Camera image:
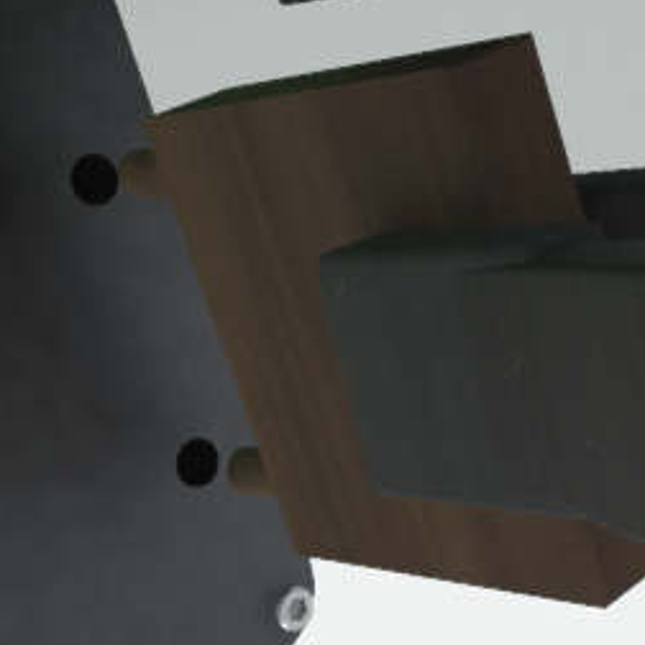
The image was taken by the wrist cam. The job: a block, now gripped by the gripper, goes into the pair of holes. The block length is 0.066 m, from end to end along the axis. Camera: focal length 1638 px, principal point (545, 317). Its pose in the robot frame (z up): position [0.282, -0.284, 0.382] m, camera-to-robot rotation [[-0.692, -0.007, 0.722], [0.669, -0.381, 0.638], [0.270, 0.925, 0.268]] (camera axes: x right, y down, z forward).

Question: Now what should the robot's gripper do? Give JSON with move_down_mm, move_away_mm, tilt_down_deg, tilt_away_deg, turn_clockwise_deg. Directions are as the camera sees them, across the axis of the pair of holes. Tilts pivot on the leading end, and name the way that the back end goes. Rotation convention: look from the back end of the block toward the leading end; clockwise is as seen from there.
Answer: {"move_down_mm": 0.0, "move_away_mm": 0.2, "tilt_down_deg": 1, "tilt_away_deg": 0, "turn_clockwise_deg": 0}
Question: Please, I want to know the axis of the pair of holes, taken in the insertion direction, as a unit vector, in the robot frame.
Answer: [1.00, 0.00, 0.00]
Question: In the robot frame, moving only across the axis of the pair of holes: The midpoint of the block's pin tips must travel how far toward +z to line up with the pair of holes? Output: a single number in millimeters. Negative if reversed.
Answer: 0.1
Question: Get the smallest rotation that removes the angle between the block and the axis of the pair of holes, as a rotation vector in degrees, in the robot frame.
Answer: [0, 0, 0]
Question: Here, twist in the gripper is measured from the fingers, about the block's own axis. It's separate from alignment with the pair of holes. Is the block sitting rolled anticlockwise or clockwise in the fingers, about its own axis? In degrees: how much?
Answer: anticlockwise, 5°
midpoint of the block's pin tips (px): (192, 325)
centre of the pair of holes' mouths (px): (147, 324)
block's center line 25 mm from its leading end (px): (314, 326)
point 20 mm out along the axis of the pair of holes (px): (235, 326)
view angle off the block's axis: 32°
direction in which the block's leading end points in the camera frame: [-0.70, 0.00, 0.72]
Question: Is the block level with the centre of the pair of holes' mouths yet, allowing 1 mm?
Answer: no
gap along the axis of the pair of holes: 11.0 mm
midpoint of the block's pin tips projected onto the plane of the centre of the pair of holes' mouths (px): (146, 324)
